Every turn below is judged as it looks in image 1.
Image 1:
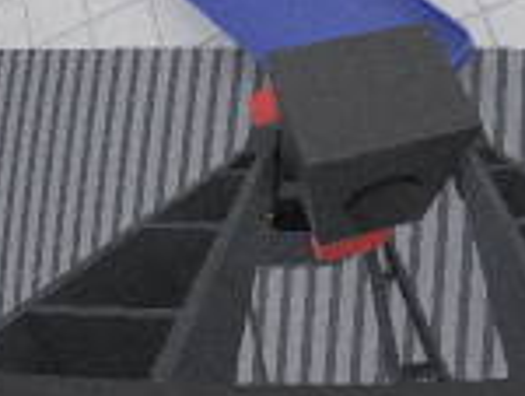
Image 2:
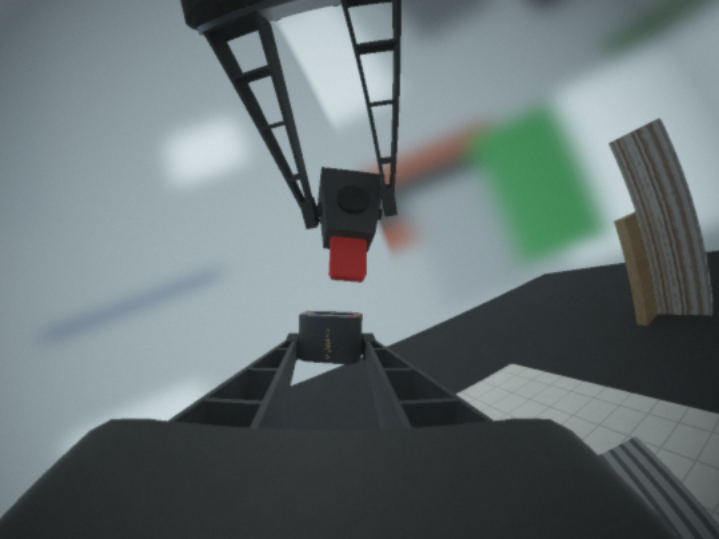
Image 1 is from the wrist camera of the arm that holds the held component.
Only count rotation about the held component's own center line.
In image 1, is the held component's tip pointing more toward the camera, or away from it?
away
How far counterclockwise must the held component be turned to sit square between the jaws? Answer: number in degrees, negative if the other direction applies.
-19
